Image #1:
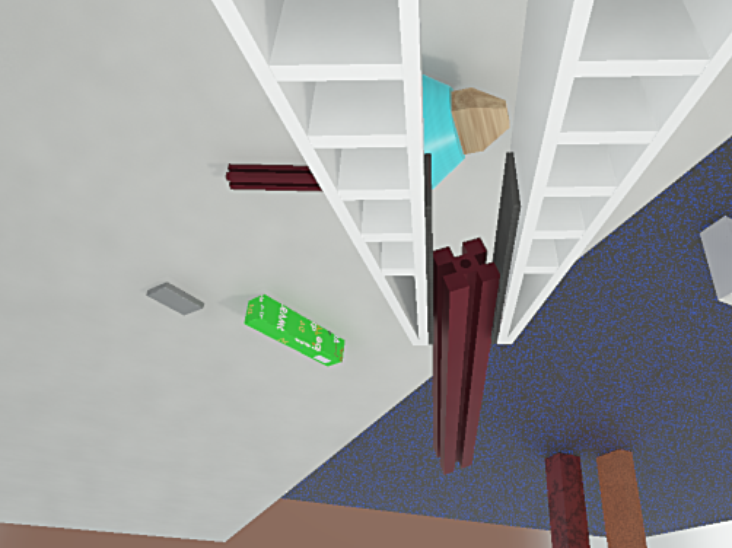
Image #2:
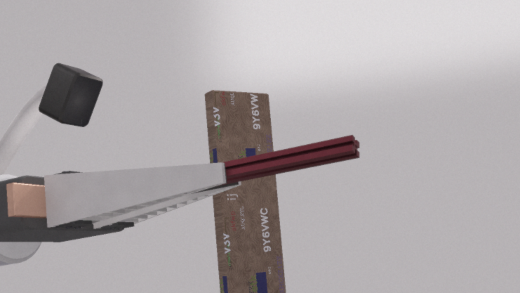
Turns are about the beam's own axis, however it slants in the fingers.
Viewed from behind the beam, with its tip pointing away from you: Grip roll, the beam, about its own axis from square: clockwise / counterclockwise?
Counterclockwise
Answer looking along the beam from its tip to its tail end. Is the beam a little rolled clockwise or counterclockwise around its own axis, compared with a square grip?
Clockwise
